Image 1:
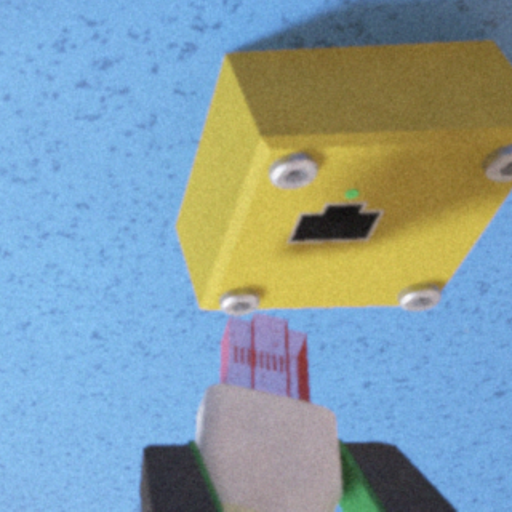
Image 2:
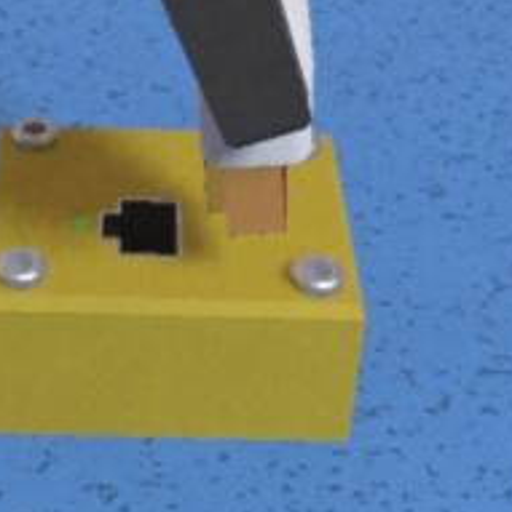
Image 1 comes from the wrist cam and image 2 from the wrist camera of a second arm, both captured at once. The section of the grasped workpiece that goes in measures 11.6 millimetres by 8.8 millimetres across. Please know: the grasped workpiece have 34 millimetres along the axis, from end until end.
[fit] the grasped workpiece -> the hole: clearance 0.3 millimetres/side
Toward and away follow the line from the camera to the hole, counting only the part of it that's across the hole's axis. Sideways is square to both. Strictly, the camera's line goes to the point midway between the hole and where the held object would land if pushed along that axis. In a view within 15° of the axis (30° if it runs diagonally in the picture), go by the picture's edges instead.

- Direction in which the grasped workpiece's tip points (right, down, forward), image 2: [0.06, 0.57, 0.82]
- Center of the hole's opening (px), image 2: (148, 227)
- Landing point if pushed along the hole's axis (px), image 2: (246, 288)
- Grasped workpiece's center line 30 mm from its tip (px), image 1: (265, 504)
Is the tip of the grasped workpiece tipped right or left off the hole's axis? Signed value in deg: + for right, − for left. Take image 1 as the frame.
+13
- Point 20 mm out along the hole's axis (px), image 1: (383, 333)
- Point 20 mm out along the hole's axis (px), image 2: (154, 87)
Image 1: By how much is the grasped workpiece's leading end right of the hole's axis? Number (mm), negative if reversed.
-16.3
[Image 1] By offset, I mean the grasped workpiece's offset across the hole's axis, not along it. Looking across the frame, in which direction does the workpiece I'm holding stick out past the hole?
To the left.
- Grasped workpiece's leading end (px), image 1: (262, 336)
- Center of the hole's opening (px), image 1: (334, 226)
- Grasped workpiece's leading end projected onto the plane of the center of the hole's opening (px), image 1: (240, 270)
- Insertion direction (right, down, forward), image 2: [-0.04, 0.79, 0.61]
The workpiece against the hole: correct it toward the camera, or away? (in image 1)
toward the camera
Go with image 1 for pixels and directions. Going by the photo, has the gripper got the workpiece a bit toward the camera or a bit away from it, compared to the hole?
A bit away from the camera, 5.0 mm.
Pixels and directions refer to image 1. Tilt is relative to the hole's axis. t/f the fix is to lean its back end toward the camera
false
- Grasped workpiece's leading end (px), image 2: (254, 196)
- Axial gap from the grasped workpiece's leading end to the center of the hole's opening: 13.1 mm
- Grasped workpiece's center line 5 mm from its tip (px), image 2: (253, 167)
